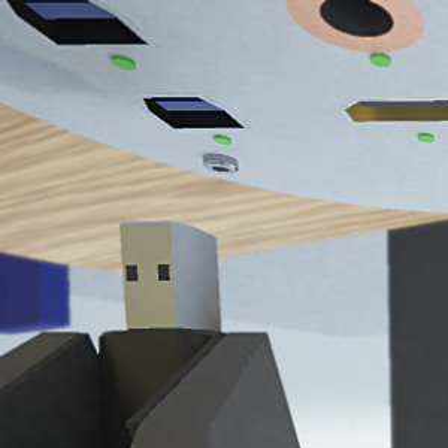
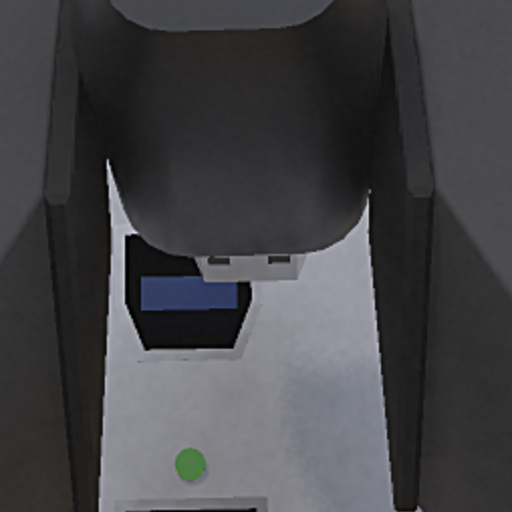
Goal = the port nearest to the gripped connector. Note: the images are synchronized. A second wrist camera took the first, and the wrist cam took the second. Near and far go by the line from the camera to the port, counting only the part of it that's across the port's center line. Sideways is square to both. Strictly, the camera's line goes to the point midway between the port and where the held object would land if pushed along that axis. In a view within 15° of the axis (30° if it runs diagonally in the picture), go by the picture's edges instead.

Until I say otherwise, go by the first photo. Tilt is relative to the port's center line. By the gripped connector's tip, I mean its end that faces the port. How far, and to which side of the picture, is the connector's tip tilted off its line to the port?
2° to the left
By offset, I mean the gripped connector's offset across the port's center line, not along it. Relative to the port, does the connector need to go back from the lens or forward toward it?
Forward toward the lens, 3.7 mm.
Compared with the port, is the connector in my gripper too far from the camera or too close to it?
It's too far from the camera.
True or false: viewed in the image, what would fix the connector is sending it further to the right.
True
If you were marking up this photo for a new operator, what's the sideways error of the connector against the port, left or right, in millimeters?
Left, 2.8 mm
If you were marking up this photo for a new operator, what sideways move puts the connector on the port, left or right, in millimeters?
Right, 2.8 mm
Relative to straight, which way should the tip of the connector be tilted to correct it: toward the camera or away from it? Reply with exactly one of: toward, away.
away
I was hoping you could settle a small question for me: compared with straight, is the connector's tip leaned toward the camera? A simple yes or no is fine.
Yes
